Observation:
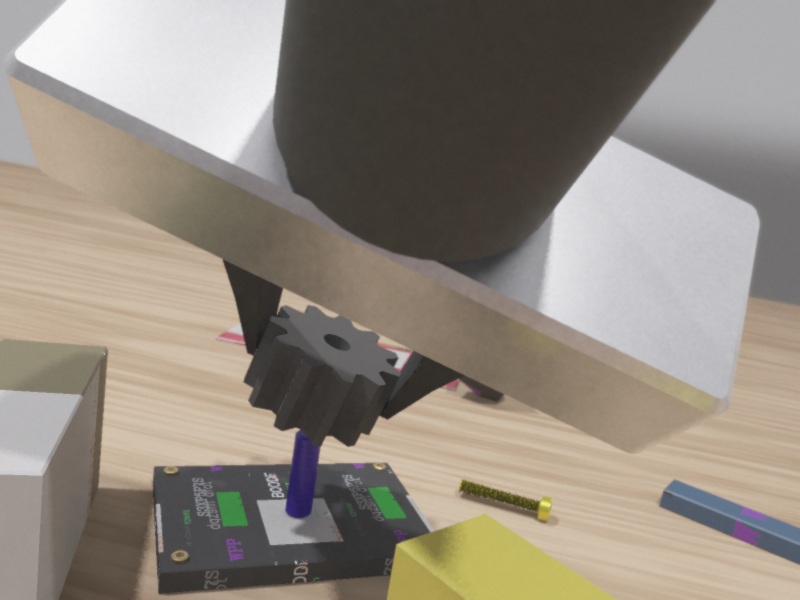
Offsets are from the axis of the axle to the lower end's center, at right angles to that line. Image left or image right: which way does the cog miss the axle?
Image left
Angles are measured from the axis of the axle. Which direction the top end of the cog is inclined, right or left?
It is inclined to the right.
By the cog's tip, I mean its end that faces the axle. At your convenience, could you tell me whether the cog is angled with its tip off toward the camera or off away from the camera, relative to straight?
Away
